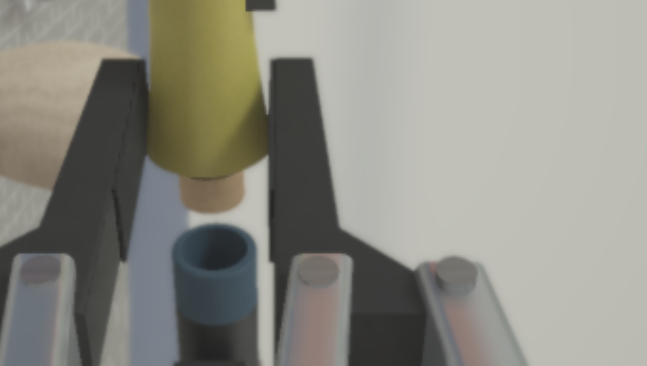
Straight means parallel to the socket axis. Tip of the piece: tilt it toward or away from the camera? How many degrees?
Away, 5°
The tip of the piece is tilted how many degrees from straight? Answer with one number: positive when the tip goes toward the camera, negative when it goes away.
+5°
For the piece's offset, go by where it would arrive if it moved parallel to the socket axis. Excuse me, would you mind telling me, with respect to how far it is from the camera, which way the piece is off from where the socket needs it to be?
Too near the camera
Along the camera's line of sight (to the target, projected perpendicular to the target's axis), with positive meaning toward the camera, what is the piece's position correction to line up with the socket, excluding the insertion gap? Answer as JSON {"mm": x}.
{"mm": -7.9}
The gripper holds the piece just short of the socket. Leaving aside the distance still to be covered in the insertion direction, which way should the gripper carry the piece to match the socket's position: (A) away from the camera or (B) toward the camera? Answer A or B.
A
